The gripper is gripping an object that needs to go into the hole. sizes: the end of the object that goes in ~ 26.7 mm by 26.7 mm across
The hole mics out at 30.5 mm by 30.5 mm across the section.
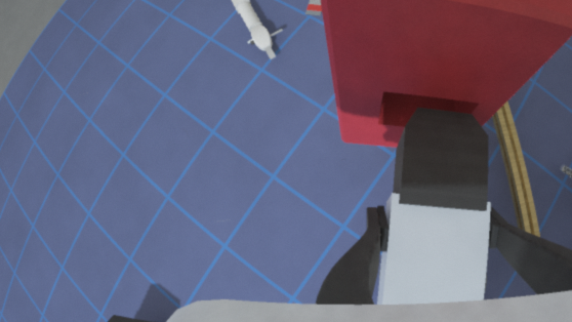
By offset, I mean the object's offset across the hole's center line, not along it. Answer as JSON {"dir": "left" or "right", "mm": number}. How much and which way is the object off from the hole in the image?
{"dir": "right", "mm": 5}
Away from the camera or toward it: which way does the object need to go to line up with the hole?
toward
